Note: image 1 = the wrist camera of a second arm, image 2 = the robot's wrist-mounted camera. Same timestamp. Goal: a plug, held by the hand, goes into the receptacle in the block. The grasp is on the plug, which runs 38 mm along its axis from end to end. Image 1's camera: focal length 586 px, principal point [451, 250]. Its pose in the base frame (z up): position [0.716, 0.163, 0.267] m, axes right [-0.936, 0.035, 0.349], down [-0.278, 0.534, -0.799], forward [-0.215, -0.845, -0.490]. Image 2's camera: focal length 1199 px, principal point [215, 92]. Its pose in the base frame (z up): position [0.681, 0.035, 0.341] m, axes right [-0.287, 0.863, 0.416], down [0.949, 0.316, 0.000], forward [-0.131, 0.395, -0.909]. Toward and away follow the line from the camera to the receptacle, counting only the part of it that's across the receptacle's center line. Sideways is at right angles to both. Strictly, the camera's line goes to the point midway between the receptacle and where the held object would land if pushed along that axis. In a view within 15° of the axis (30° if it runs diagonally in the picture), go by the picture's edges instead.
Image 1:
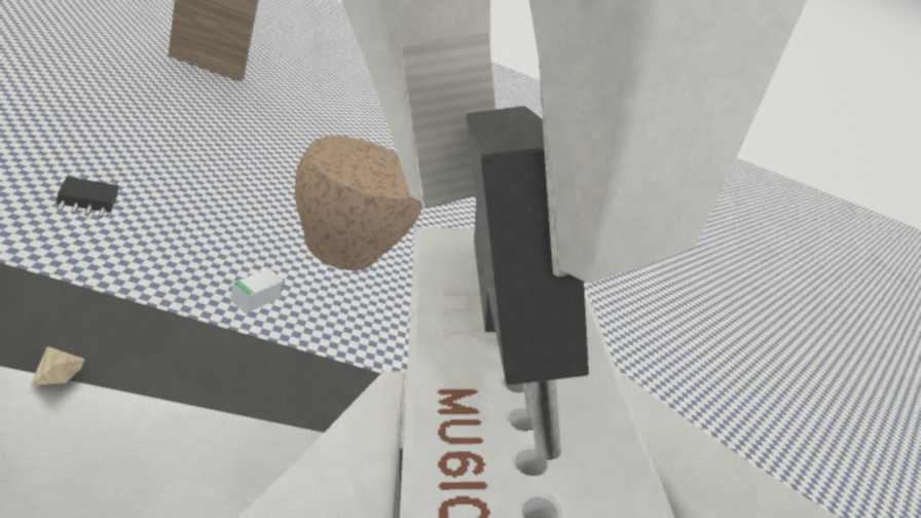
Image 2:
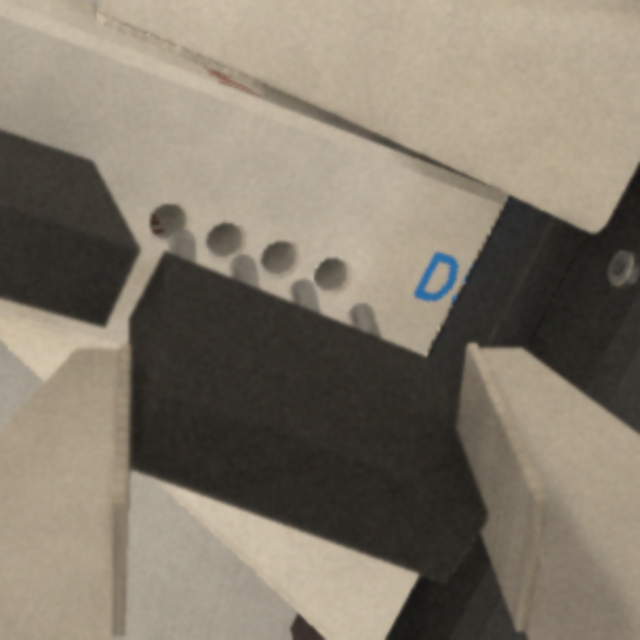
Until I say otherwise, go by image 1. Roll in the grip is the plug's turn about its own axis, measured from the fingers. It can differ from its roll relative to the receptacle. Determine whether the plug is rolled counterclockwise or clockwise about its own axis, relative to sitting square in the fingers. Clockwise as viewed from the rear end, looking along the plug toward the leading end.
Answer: Clockwise

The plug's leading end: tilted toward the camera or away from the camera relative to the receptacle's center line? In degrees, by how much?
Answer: Toward, 9.0 degrees

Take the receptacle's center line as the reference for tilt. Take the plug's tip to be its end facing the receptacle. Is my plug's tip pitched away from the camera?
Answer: No.
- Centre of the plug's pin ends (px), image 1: [533, 395]
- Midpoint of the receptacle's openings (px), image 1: [527, 437]
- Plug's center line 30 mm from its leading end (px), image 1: [514, 190]
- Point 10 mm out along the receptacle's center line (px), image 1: [534, 388]
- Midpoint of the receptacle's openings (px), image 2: [253, 250]
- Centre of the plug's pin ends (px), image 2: [273, 278]
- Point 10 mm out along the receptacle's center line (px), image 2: [279, 286]
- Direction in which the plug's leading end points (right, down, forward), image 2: [-0.05, -0.36, 0.93]
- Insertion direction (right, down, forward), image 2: [-0.28, -0.30, 0.91]
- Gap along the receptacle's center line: 8.4 mm
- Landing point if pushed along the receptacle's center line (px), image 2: [251, 248]
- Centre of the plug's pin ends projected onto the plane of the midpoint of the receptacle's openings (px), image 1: [528, 436]
